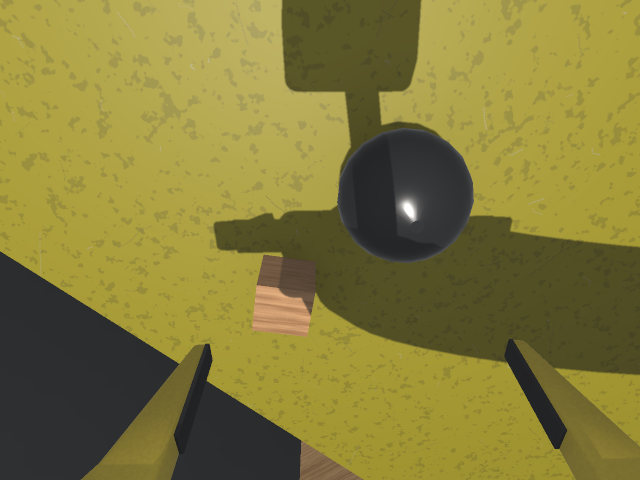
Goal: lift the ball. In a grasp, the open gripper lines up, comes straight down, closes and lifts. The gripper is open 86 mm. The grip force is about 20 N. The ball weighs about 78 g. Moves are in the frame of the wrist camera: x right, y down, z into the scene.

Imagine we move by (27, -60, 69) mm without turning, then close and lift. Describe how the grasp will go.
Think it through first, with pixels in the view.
Open fingertips: (309, 180) and (495, 177)
Their height above the table: 33 mm
Way in: clear.
The fingers overlap it by 29 mm from their tips.
Width at the pads: 60 mm
Once gripped, the pads press on it about 15° from head-on.
Weight: about 78 g
Center of mass: (403, 196), 10 mm horizontally from the middle of where it's gripped
The pads can hold that.
Answer: It's held firmly, and lifts cleanly.
